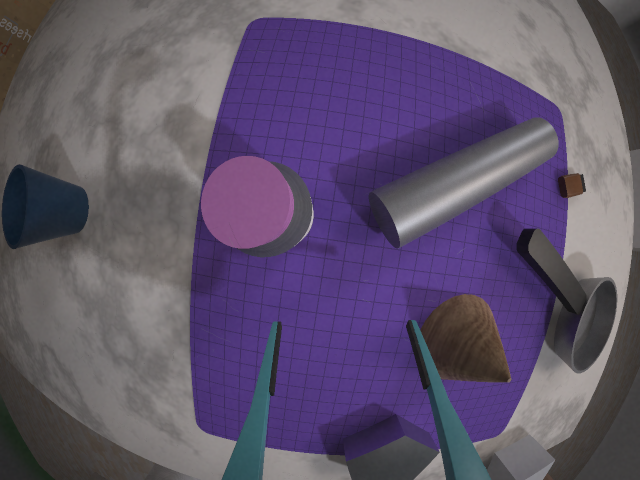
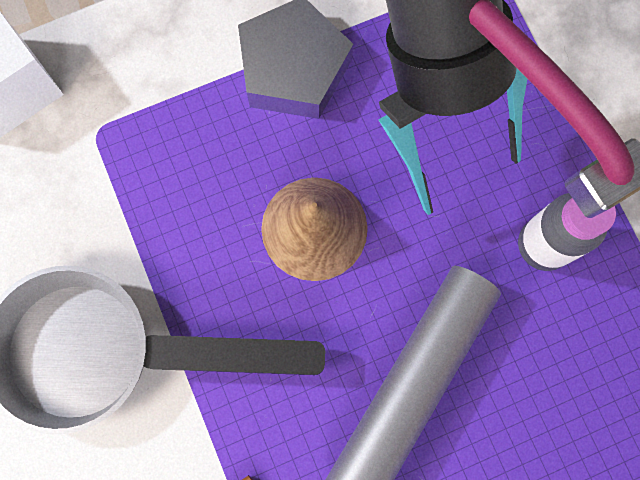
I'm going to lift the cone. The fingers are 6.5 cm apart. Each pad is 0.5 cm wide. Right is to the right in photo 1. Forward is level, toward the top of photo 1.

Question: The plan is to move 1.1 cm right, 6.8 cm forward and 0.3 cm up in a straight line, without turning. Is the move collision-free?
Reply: No
